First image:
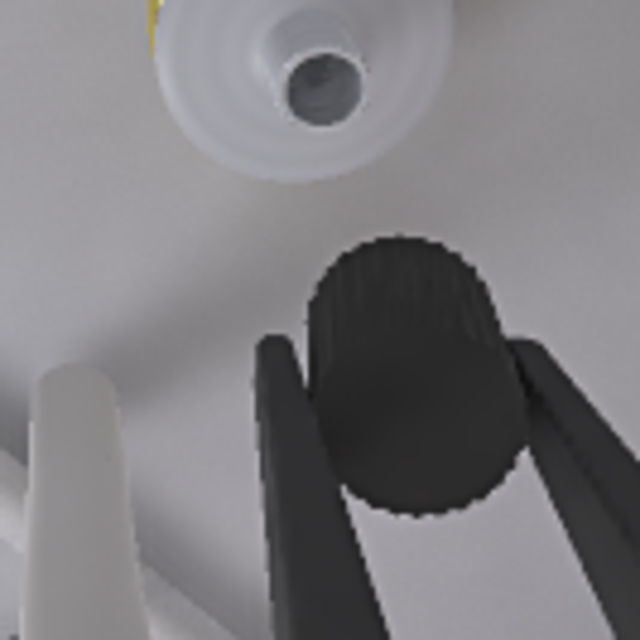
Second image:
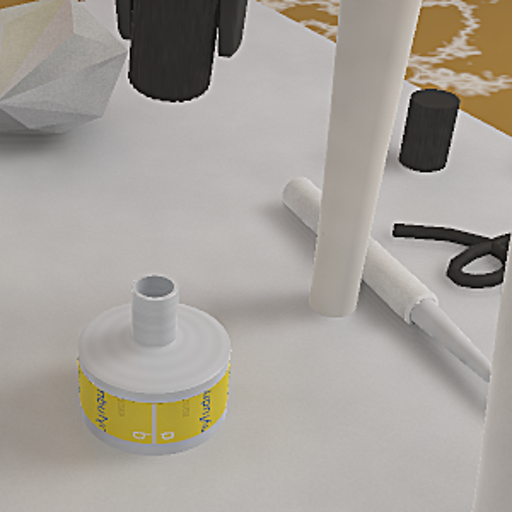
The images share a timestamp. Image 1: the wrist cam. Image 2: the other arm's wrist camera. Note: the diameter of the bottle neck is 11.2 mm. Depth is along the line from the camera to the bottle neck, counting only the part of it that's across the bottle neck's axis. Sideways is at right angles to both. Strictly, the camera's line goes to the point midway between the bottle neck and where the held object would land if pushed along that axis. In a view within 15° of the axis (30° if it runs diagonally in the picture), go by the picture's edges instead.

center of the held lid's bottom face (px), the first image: [399, 321]
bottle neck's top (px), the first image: [324, 90]
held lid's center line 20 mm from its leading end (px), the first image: [414, 402]
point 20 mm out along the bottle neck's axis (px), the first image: [352, 151]
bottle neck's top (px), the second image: [154, 286]
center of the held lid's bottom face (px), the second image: [169, 78]
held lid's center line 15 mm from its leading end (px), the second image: [176, 10]
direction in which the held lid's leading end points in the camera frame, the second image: [-0.07, 0.63, 0.78]
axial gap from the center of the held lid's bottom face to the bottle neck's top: 48 mm
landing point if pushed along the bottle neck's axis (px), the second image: [165, 273]
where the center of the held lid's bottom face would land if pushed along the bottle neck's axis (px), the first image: [321, 138]

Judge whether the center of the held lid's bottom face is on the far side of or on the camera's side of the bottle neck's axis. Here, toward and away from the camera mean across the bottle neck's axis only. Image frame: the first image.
far side

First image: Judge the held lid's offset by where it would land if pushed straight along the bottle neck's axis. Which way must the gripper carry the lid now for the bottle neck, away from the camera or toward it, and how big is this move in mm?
Toward the camera, 6 mm.

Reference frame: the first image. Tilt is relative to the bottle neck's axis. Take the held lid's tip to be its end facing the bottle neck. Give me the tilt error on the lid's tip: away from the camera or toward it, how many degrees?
Away from the camera, 10°

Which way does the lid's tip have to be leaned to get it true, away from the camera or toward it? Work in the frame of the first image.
Toward

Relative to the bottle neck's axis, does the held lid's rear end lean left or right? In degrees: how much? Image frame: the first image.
left, 4 degrees

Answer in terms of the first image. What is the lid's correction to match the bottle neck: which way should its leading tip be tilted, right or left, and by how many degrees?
Left, 4 degrees

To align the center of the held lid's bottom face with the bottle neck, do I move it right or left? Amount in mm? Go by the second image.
left, 2 mm

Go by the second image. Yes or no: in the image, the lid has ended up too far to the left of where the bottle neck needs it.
No

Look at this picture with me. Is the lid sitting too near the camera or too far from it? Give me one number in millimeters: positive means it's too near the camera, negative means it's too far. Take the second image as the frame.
-6 mm
